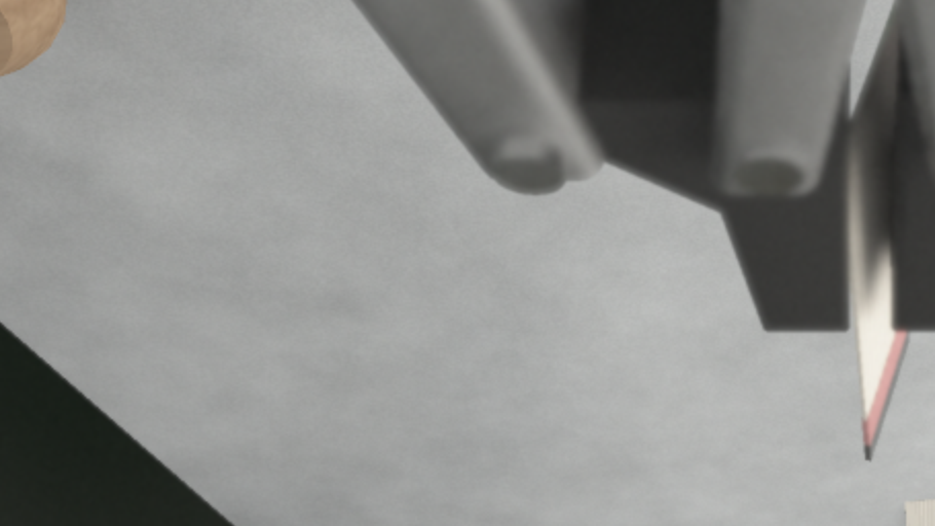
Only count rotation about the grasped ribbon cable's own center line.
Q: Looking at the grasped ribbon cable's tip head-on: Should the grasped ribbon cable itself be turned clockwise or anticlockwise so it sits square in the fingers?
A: clockwise

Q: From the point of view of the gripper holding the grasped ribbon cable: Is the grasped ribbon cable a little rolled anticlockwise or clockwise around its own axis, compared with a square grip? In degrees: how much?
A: 17° clockwise

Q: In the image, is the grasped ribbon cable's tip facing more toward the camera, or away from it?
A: away

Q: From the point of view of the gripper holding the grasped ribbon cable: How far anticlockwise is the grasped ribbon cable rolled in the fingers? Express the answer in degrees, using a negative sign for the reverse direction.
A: -17

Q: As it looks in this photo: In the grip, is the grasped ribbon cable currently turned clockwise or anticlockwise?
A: clockwise
